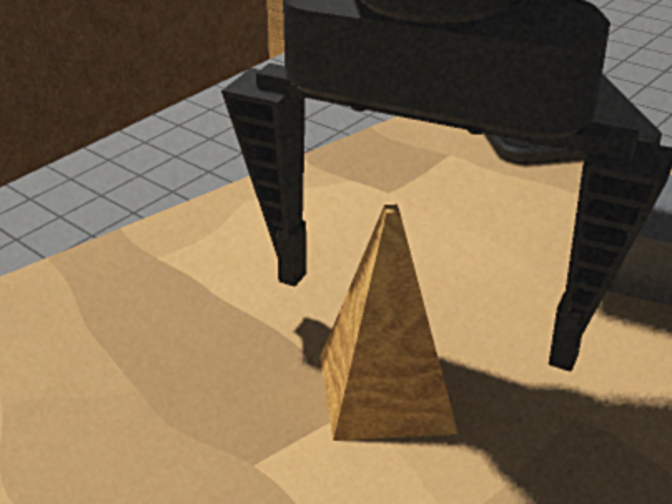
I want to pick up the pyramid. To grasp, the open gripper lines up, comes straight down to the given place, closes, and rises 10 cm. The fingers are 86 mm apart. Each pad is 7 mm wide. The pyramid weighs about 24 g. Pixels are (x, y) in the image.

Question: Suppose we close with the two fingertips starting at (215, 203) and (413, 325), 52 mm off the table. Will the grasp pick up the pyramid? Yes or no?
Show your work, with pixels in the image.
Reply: Way in: clear.
Between the pads: nothing. They close 4 mm to the side of it.
Answer: No
